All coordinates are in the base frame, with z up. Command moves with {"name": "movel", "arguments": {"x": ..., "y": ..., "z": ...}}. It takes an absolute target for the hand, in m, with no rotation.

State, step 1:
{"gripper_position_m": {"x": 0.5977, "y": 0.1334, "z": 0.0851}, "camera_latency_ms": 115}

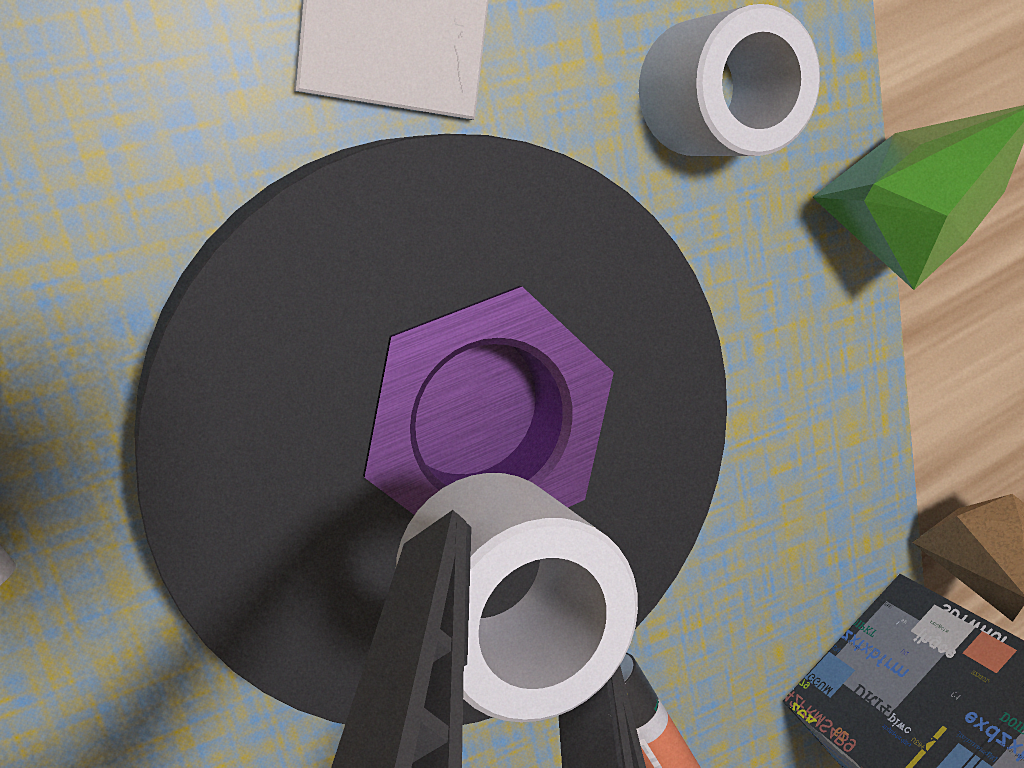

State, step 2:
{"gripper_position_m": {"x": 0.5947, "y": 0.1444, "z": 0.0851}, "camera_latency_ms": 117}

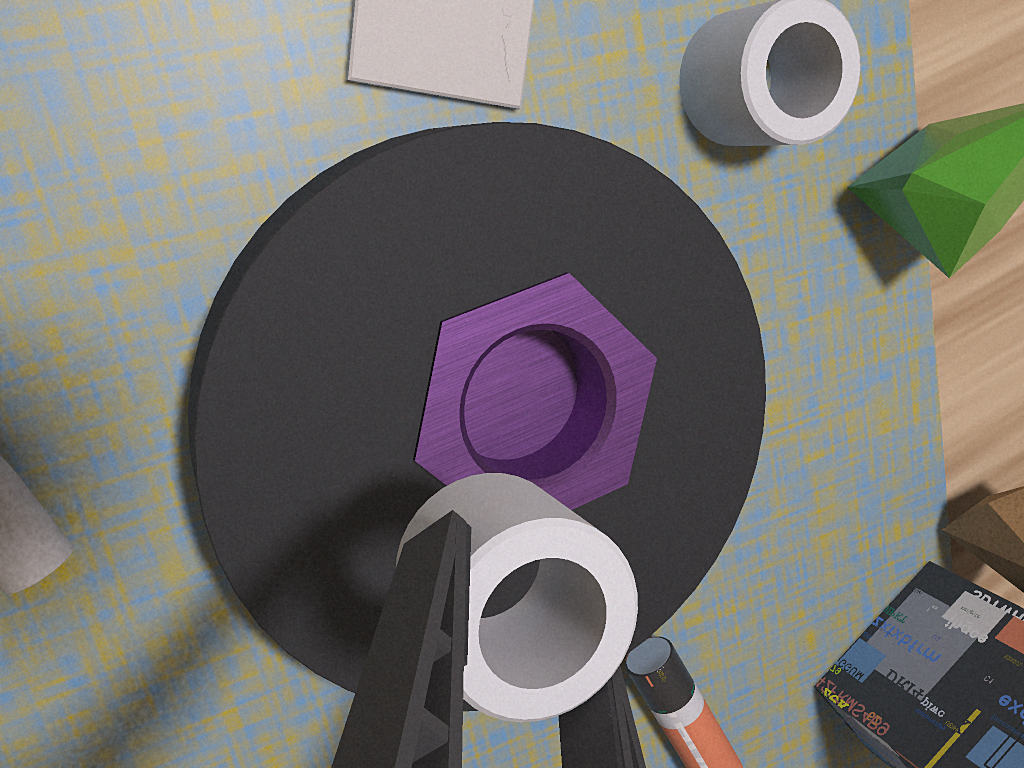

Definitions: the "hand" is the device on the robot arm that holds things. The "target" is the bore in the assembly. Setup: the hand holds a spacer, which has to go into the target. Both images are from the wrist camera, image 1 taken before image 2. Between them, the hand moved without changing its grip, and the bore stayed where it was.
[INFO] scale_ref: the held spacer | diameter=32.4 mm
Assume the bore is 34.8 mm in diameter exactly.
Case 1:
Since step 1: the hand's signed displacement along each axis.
{"x": -0.0030, "y": 0.0110, "z": 0.0000}
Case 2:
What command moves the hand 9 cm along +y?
{"name": "movel", "arguments": {"x": 0.5947, "y": 0.2344, "z": 0.0851}}
